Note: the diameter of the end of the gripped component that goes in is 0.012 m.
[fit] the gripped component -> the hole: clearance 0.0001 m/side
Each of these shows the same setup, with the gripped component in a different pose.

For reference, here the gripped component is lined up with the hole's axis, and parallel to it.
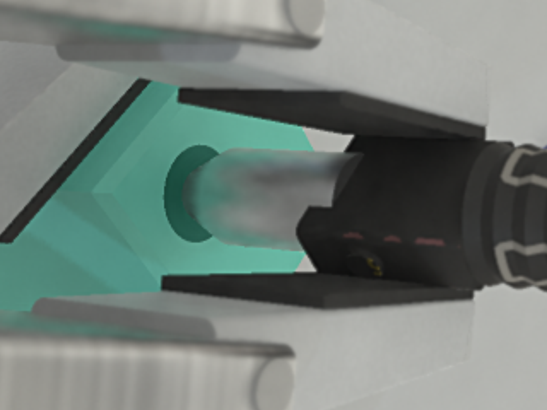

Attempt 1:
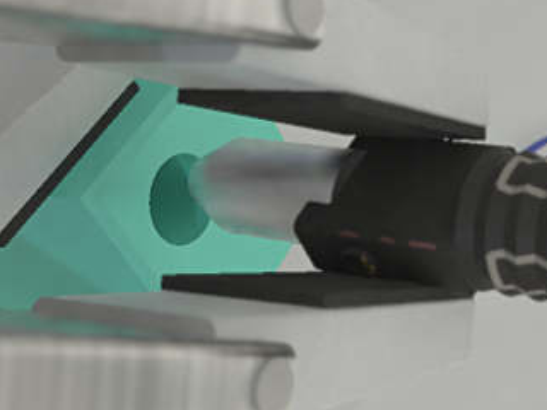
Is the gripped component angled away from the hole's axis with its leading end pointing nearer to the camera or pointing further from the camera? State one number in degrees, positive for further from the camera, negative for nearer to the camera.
3

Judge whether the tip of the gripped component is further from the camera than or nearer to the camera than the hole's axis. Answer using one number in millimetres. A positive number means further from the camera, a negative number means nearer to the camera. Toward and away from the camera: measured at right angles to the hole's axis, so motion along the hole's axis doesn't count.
-3.7

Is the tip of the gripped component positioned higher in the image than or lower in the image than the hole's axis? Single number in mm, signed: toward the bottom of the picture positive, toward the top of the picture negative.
-2.6

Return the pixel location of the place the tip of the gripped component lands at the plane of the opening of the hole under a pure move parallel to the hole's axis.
(164, 177)

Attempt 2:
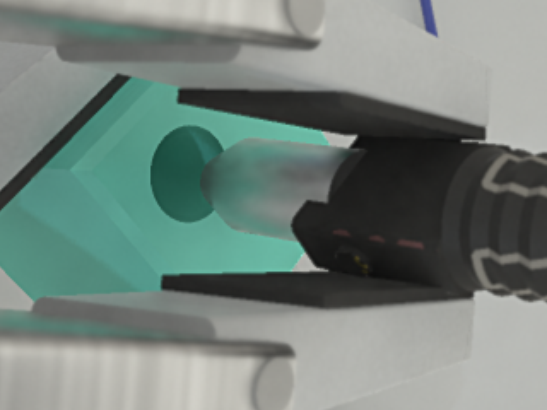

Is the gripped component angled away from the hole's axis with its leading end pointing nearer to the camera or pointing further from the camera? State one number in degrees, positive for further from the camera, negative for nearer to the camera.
0

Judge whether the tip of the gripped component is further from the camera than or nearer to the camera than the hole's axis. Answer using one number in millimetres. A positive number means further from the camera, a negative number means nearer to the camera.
3.8

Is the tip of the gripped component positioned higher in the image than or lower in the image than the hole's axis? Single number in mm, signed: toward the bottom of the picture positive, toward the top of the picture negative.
0.6

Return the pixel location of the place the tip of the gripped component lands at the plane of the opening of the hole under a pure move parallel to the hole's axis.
(214, 180)

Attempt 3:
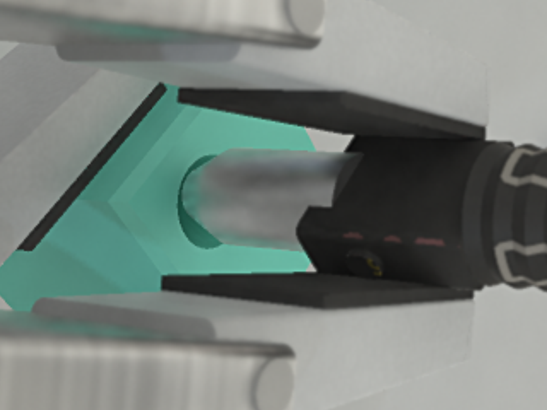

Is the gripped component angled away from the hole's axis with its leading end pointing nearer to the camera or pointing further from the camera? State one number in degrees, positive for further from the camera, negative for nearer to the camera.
0

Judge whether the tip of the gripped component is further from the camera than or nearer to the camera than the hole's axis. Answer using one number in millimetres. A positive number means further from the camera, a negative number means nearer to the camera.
-4.4

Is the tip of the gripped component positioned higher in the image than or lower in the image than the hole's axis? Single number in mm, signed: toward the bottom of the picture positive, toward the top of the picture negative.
-0.9

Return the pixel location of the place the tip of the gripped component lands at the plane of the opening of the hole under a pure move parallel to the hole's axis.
(188, 192)

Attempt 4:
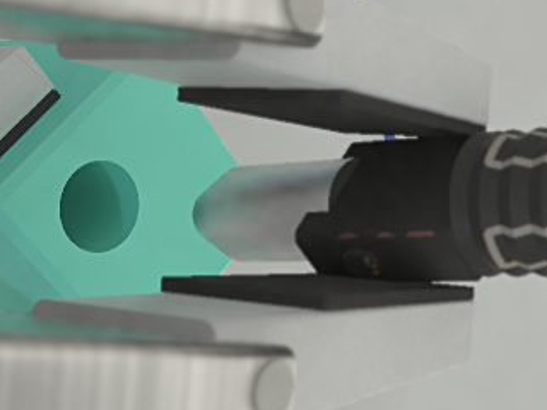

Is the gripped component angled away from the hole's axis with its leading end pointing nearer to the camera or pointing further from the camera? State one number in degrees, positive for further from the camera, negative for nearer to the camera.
-1

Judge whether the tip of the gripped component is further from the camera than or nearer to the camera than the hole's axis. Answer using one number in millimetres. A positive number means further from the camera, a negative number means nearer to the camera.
3.3

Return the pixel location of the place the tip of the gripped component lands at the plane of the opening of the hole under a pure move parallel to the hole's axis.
(121, 207)

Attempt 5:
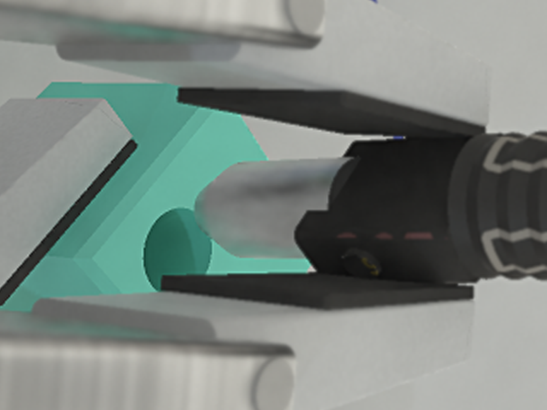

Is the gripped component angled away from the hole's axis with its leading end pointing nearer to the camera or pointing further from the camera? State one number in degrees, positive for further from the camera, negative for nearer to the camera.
2

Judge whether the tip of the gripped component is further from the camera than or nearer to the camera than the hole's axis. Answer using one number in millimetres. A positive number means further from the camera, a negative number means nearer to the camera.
-6.0

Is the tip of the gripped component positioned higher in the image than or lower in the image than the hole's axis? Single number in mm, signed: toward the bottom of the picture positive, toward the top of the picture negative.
-5.9

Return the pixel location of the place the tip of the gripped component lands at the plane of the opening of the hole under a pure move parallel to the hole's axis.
(149, 205)

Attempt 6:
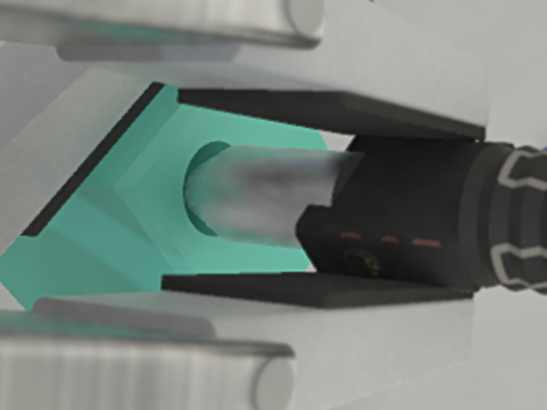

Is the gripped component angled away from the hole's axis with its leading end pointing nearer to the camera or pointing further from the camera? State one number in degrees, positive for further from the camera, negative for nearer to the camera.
1

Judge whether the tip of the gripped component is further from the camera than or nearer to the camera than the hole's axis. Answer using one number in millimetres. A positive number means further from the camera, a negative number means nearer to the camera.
-2.7

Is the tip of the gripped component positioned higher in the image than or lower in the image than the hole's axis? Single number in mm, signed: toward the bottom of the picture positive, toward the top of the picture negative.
0.3

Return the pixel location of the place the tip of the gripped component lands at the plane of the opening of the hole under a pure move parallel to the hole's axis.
(202, 190)

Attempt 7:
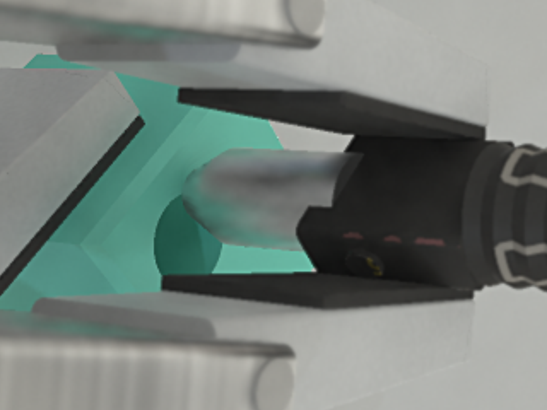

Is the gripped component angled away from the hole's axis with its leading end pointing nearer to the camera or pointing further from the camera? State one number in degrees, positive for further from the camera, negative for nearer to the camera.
0

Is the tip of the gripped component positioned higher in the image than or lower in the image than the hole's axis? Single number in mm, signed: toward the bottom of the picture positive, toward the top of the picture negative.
-5.9

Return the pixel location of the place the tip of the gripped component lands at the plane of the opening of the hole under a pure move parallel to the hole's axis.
(194, 193)
